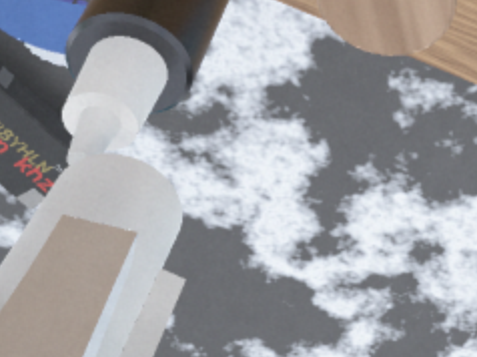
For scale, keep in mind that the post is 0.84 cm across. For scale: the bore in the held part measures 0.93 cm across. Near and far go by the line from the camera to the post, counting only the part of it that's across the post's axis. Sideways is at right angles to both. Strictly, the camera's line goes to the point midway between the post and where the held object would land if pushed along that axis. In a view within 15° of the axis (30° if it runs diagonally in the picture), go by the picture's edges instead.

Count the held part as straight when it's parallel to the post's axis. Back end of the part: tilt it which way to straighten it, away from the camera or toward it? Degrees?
Away from the camera, 10°
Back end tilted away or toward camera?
toward
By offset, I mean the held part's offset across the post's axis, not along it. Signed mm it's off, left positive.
-5.1 mm
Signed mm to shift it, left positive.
5.1 mm
